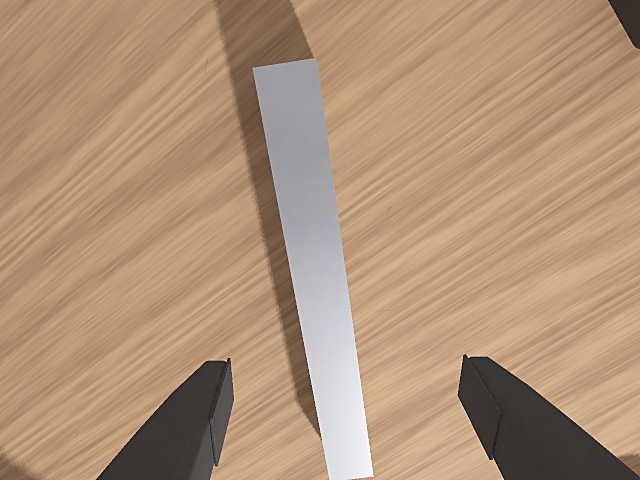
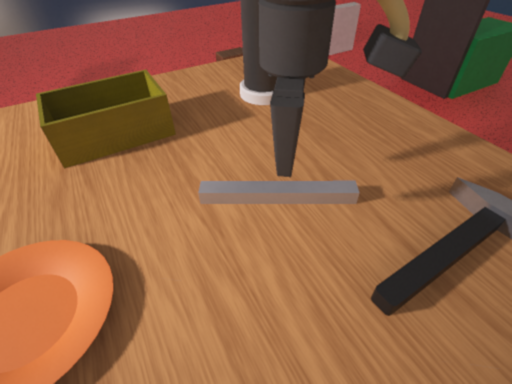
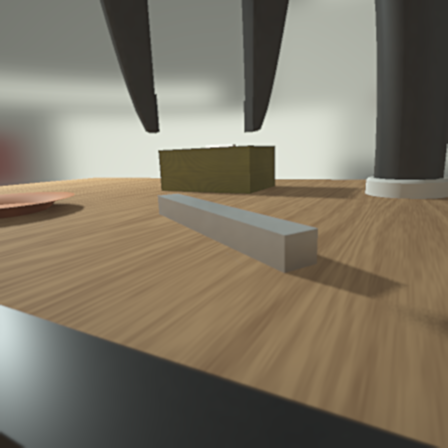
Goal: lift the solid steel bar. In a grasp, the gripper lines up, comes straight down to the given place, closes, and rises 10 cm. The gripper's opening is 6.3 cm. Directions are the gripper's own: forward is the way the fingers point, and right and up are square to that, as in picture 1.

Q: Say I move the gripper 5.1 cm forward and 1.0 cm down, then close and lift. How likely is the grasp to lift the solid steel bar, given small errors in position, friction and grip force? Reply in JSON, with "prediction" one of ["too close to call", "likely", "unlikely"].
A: {"prediction": "too close to call"}

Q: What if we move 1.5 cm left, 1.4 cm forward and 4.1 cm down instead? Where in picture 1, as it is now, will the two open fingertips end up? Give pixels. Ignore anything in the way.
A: (203, 451) and (387, 447)
